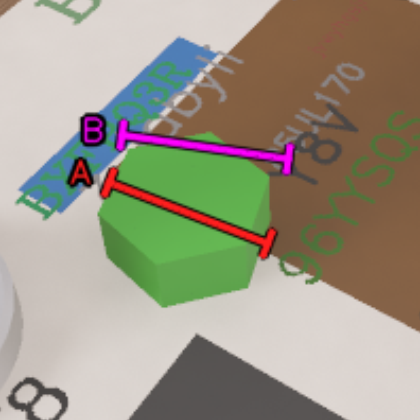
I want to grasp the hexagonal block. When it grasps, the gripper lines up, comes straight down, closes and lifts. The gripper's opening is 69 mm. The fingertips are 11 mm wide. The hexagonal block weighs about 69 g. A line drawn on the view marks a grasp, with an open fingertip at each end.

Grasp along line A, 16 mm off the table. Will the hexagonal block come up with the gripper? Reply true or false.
true
